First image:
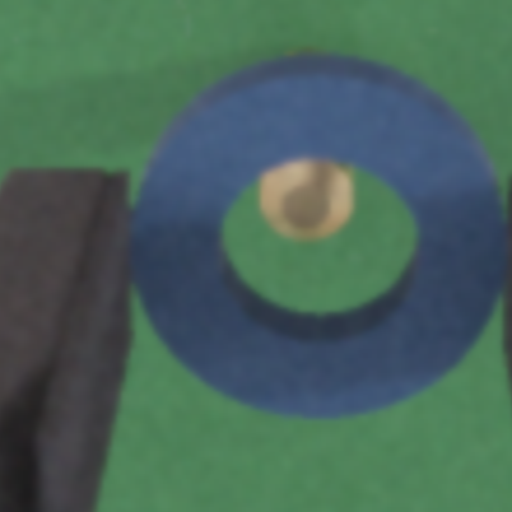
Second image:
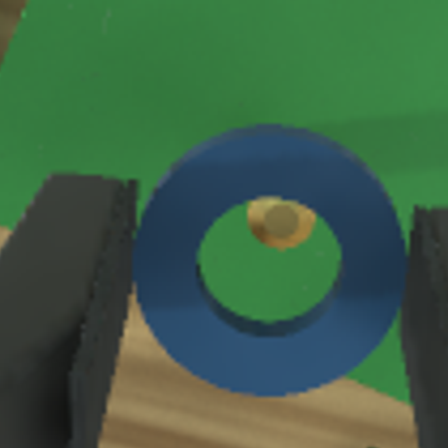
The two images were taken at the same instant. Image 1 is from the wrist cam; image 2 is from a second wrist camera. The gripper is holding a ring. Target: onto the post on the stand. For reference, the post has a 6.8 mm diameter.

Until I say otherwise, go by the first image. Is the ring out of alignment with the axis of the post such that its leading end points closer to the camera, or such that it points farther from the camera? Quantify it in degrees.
0°
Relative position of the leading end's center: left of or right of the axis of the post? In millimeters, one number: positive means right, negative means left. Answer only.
1.0
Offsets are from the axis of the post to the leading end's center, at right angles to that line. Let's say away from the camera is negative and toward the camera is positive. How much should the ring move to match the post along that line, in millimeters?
-1.5 mm
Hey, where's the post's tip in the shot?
(305, 206)
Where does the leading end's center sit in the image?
(319, 225)
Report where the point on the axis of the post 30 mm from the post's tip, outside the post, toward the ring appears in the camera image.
(300, 408)
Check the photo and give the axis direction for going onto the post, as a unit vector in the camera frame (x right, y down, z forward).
[-0.01, -0.42, 0.91]
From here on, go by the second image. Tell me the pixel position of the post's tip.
(281, 221)
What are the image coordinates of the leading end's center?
(269, 254)
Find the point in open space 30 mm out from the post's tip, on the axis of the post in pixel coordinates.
(284, 324)
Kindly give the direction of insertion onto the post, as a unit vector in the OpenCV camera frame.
[-0.02, -0.29, 0.96]
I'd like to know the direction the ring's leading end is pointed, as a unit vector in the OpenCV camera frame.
[-0.03, -0.29, 0.96]
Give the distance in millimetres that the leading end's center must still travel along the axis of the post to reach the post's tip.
6.6 mm
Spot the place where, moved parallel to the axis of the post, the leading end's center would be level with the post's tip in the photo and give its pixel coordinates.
(269, 234)
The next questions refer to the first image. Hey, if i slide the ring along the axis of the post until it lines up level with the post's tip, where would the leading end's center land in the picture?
(320, 188)
